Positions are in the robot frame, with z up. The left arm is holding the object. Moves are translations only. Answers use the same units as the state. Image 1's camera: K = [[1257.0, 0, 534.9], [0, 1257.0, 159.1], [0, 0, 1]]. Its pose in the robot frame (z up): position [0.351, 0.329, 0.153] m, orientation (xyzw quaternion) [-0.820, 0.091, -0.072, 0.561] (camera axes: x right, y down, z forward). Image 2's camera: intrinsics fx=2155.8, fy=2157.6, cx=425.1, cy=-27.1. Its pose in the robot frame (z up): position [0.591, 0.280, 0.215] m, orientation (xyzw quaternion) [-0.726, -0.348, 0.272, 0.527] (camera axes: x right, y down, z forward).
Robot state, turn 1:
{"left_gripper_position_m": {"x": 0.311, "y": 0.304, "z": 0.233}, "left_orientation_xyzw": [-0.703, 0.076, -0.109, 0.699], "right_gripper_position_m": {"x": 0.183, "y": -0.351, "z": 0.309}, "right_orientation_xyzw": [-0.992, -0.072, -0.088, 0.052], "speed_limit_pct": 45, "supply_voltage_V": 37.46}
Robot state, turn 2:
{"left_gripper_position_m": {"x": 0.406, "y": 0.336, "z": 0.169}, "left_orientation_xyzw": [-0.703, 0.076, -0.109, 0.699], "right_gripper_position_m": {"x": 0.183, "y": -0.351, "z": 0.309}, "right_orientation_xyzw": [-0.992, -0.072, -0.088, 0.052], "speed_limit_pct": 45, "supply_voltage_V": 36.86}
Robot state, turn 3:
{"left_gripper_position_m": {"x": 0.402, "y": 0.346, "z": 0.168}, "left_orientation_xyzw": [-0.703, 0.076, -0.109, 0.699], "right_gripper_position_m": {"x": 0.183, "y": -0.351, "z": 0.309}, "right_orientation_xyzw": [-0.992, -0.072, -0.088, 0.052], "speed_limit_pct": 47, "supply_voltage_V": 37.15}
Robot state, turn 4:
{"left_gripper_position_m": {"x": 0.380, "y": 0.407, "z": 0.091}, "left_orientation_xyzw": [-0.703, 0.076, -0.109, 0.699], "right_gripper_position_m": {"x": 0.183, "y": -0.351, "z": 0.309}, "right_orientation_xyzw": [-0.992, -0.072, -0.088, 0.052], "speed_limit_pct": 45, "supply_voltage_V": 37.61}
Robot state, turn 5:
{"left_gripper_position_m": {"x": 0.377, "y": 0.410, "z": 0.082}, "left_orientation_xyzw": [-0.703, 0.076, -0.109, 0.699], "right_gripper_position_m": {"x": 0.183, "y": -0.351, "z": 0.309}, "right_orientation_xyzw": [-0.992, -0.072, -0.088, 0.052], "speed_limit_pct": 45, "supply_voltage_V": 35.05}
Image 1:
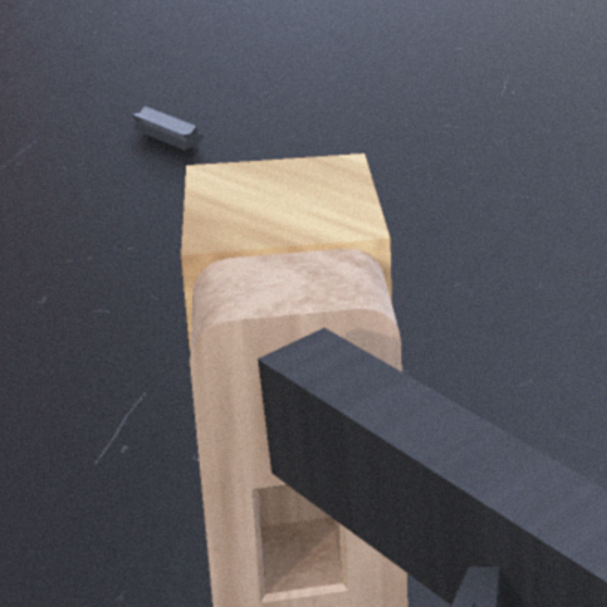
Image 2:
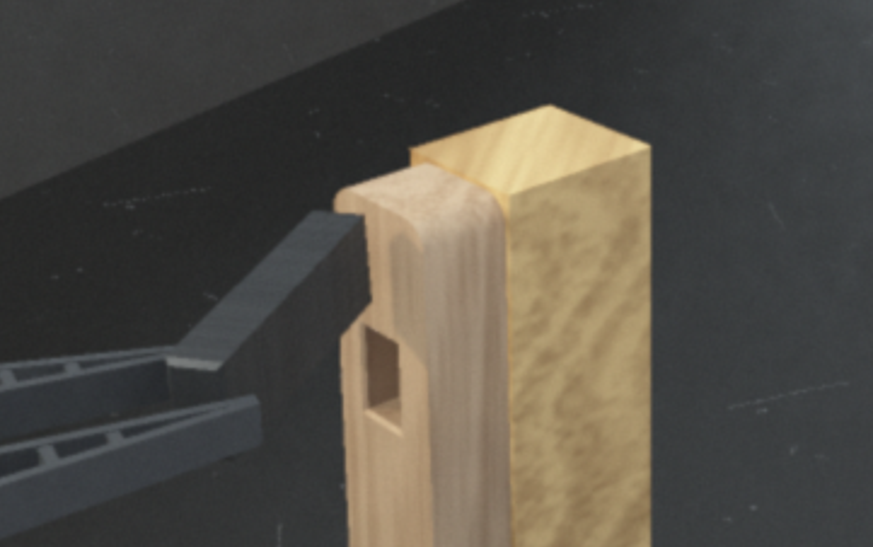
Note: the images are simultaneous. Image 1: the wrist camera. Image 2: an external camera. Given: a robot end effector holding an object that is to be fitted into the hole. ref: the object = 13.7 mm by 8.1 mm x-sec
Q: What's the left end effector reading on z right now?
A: 0.082 m

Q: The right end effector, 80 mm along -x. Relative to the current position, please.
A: {"x": -0.080, "y": 0.000, "z": 0.000}

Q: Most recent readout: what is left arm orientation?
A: [-0.703, 0.076, -0.109, 0.699]
